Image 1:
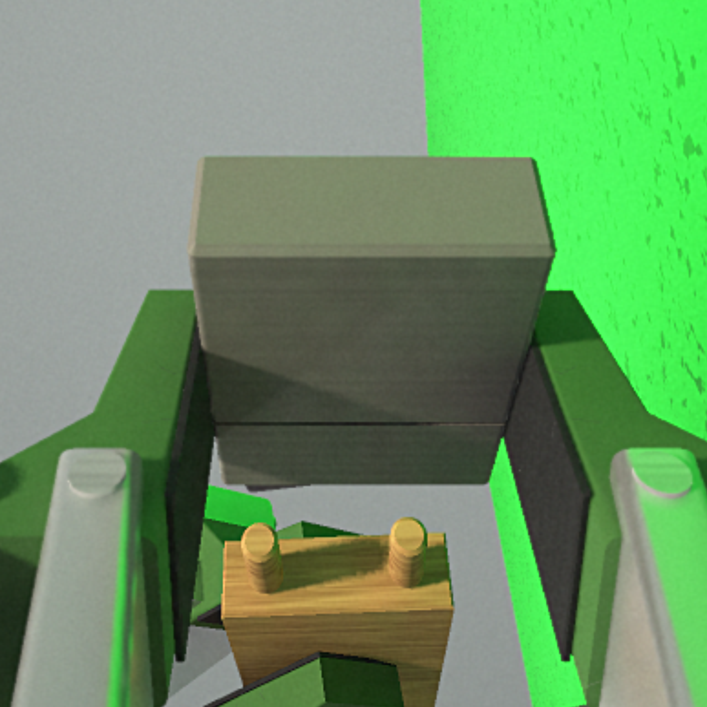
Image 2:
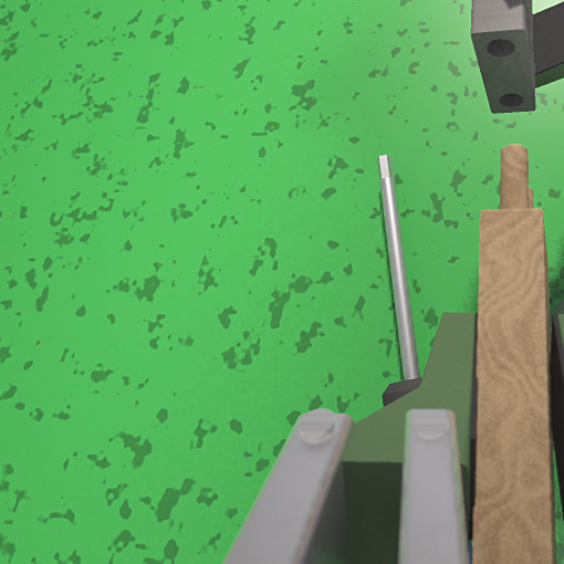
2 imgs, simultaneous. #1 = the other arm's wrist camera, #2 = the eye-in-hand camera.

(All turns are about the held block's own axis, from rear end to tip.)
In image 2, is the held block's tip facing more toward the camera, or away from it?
away

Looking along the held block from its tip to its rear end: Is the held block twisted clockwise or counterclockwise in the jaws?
clockwise

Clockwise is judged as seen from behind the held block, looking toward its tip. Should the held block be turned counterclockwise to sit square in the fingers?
no

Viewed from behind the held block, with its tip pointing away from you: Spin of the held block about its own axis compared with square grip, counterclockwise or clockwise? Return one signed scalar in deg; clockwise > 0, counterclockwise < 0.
-7
